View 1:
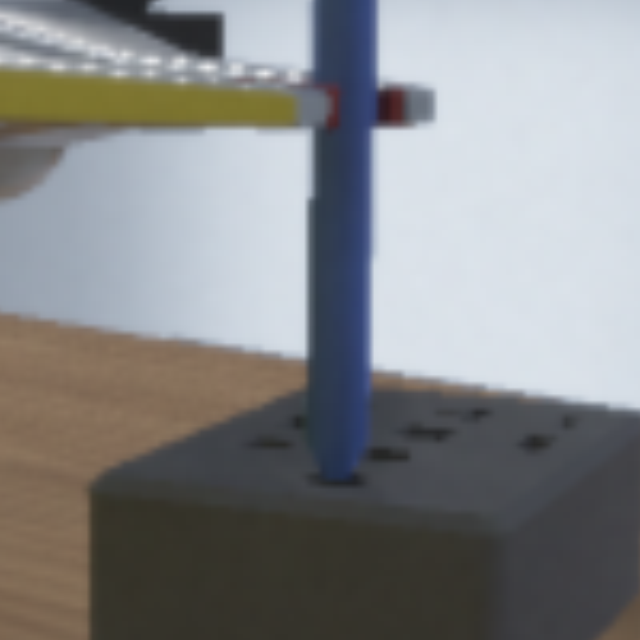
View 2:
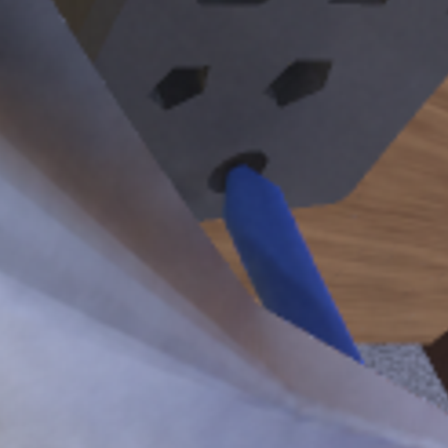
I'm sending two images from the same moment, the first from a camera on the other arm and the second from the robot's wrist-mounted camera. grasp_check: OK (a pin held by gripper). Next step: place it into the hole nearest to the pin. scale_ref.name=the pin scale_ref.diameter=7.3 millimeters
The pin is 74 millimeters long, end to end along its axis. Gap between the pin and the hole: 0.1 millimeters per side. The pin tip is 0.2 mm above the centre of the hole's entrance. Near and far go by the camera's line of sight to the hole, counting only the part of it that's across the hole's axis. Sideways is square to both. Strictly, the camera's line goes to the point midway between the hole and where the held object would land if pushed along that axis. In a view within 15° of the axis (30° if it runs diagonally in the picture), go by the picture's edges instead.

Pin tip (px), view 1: (335, 478)
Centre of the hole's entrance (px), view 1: (336, 479)
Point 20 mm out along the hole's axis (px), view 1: (340, 305)
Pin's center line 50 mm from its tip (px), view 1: (344, 29)
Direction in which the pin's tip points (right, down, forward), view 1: [-0.01, 0.97, 0.24]
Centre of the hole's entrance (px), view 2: (237, 172)
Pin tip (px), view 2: (237, 173)
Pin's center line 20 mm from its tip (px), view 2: (306, 322)
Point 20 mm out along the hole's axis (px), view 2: (306, 321)
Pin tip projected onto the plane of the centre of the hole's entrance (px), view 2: (237, 171)
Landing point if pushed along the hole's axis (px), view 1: (335, 479)

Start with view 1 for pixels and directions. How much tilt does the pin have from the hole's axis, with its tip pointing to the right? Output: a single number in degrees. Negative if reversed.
0
